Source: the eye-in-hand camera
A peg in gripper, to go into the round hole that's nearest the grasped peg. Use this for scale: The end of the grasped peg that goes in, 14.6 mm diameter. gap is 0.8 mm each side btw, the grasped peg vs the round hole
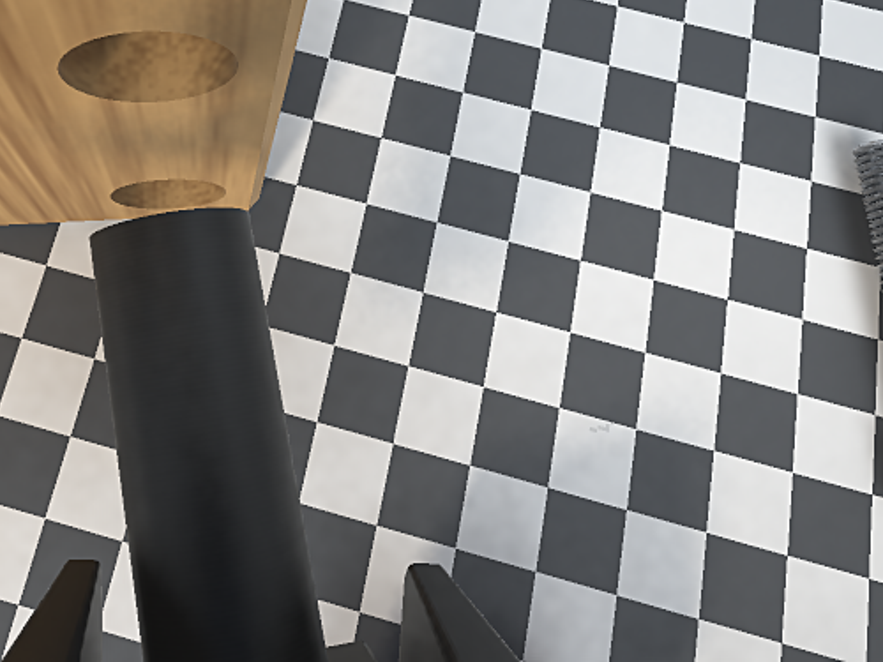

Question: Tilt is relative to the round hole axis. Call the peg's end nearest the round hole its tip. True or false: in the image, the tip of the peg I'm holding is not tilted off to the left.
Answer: False
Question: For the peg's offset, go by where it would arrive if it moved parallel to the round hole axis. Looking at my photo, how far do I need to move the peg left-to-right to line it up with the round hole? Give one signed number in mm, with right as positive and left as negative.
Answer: -1 mm
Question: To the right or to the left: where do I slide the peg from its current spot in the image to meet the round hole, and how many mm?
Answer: To the left, 1 mm
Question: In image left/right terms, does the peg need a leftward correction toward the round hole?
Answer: Yes
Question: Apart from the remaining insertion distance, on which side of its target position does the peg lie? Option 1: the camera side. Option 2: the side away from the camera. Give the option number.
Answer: 2
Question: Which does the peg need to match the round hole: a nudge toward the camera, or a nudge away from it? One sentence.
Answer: It needs a nudge toward the camera.
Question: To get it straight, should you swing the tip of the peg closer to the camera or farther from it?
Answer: farther
